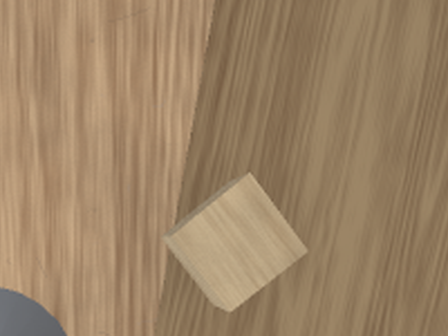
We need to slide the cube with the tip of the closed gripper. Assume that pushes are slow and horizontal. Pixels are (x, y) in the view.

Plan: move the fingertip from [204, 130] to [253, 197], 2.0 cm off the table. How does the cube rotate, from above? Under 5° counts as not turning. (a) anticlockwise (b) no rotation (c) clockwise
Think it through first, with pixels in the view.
In the view, it goes mostly down.
The center of mass is at [230, 243].
The push's line passes right of the center of mass.
Pushing down, right of the center of mass, turns it clockwise.
Answer: c
